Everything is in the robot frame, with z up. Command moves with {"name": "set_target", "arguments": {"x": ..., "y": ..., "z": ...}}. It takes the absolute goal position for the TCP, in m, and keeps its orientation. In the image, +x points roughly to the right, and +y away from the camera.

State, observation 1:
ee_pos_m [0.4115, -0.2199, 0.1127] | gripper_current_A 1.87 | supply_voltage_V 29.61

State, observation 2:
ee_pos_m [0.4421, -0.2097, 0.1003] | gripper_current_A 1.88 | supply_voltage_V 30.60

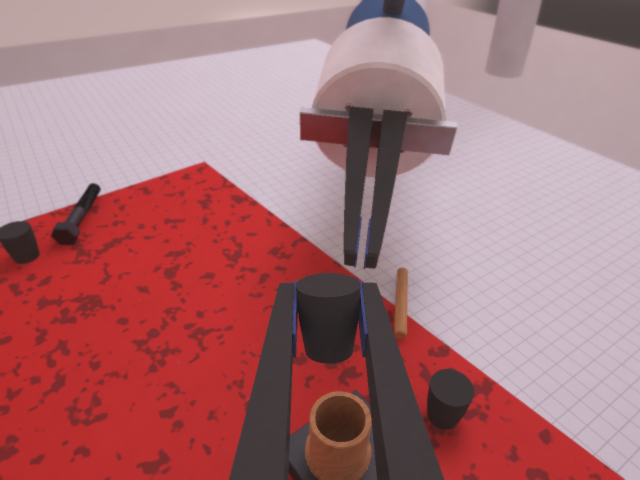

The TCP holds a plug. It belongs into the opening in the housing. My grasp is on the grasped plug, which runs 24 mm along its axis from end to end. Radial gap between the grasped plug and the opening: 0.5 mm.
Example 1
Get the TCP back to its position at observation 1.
{"name": "set_target", "arguments": {"x": 0.4115, "y": -0.2199, "z": 0.1127}}
